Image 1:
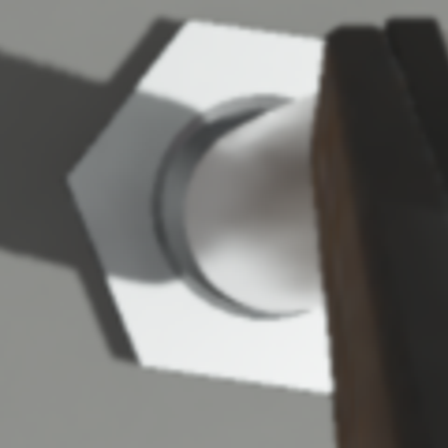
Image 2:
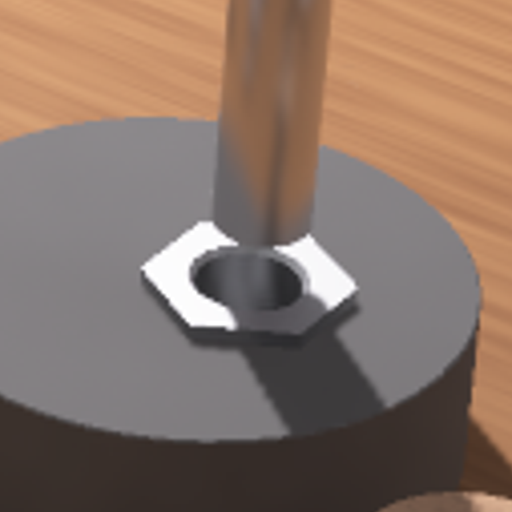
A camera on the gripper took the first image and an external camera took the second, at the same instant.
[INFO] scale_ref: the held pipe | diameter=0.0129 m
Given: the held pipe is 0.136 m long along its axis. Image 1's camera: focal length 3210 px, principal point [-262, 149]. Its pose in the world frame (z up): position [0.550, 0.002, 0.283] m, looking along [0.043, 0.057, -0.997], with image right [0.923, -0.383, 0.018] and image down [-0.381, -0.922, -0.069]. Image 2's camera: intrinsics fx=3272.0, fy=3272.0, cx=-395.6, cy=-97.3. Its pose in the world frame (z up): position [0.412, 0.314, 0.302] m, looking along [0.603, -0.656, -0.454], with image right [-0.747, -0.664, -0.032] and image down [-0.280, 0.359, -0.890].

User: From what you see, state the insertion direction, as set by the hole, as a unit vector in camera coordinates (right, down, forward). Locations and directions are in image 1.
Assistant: [-0.02, 0.07, 1.00]
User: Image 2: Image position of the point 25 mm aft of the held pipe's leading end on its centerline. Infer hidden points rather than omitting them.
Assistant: [275, 52]
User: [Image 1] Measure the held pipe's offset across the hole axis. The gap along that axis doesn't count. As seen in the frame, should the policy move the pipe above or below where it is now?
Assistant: Above
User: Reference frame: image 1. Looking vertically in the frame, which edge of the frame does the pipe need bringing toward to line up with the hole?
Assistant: The top edge
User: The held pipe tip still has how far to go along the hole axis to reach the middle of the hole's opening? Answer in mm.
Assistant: 8.8 mm
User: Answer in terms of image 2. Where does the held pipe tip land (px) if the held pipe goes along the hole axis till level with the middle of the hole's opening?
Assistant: [257, 277]
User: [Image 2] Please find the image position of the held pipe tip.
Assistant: [261, 220]
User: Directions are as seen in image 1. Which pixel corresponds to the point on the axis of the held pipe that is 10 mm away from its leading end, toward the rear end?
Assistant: [308, 207]
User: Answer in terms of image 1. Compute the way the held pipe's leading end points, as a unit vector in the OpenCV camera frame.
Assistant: [0.00, 0.07, 1.00]
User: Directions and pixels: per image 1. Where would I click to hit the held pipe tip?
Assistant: [281, 214]
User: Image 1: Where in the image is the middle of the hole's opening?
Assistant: [265, 206]
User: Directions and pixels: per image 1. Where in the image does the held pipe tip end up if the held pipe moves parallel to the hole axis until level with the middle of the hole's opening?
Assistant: [257, 220]
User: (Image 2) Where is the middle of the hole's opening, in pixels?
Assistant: [248, 277]
